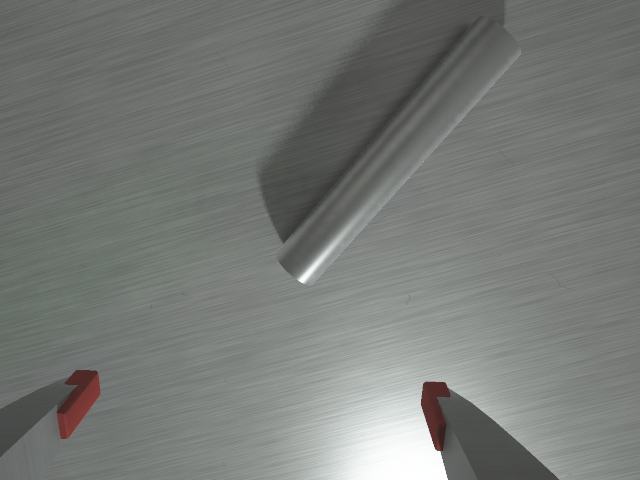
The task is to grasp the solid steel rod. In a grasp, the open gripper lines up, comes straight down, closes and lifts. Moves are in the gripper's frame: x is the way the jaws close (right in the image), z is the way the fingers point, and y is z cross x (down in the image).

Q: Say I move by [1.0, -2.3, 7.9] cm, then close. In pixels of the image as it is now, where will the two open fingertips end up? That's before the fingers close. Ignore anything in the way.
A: [188, 246] and [413, 254]

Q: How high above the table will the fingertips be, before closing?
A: 1.6 cm

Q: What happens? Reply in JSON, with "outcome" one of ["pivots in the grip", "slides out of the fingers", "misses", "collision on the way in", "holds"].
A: {"outcome": "slides out of the fingers"}

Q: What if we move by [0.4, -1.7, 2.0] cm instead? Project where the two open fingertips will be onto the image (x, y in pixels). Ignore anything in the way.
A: [130, 310] and [425, 320]

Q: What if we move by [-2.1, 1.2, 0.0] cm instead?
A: [43, 410] and [358, 420]

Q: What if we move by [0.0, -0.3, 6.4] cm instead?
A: [161, 296] and [394, 304]
